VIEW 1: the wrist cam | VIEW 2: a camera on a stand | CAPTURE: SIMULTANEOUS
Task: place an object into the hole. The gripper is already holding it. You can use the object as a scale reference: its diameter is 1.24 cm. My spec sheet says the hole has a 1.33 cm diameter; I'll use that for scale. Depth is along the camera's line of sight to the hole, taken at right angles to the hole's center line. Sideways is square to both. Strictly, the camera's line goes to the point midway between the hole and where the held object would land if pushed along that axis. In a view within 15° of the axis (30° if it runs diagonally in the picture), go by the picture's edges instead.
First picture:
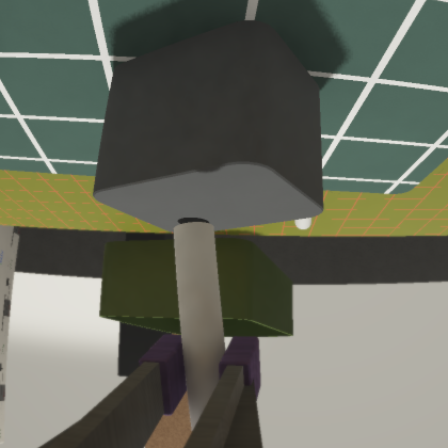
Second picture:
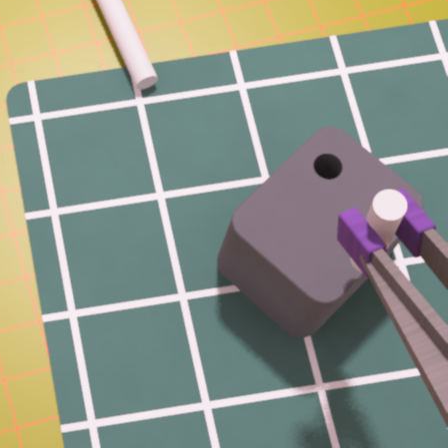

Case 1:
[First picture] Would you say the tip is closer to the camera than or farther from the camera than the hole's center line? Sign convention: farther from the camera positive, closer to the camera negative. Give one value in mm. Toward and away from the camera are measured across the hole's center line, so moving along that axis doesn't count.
-52.8

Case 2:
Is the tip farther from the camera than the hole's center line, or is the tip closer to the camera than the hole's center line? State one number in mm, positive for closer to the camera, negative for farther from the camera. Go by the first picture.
52.8

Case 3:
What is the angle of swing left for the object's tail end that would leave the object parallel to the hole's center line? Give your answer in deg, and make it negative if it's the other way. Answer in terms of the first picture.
7

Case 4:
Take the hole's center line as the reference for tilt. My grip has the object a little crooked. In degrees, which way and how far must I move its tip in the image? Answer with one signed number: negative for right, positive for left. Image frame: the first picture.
-7°
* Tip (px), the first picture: (193, 228)
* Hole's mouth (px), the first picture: (193, 222)
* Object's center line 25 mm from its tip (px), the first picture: (200, 309)
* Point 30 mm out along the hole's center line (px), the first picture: (190, 293)
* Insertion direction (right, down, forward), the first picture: [-0.01, -0.92, 0.38]
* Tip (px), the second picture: (365, 259)
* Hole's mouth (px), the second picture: (327, 166)
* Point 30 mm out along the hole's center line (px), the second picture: (342, 137)
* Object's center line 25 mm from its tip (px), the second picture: (373, 240)
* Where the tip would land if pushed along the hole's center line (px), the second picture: (355, 272)
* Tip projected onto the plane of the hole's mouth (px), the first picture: (196, 175)
